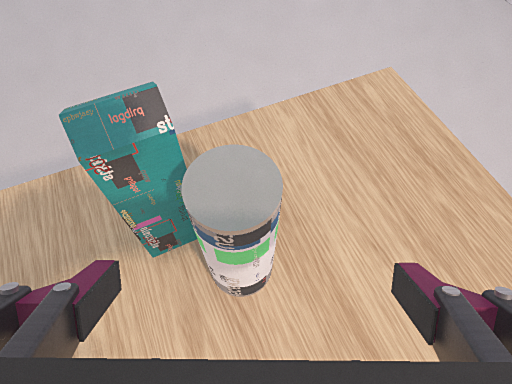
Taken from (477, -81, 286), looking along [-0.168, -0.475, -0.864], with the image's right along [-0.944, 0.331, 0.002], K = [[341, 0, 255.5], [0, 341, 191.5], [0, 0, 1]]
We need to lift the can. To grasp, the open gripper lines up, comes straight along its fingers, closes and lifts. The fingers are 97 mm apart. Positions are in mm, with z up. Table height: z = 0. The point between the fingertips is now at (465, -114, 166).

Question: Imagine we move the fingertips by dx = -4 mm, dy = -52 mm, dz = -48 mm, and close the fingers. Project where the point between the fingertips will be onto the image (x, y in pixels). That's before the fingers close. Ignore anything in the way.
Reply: (231, 211)

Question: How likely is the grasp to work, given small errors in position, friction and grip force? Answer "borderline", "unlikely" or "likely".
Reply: likely
